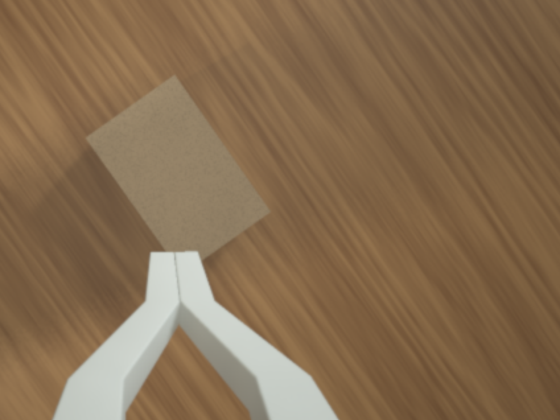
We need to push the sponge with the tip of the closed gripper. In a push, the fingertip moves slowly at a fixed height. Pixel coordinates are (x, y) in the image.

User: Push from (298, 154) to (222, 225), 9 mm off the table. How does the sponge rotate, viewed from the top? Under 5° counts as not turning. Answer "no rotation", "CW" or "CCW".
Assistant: CW
